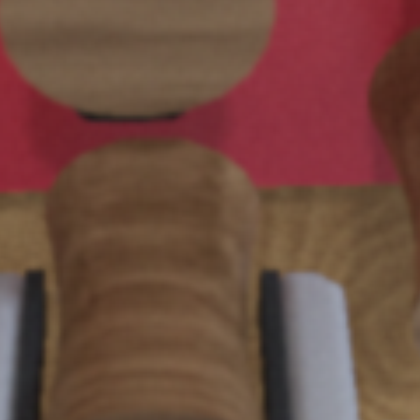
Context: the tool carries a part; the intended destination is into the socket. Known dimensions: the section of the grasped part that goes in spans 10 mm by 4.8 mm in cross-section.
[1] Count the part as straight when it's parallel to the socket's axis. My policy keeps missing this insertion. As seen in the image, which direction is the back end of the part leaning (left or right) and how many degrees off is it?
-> Left, 2 degrees
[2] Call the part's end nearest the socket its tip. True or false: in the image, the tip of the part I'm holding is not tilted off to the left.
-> True
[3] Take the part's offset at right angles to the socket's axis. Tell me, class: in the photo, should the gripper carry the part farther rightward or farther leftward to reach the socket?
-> It should carry it farther leftward.
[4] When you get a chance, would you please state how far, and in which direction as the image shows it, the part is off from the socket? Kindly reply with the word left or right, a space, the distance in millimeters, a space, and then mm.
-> right 1.9 mm
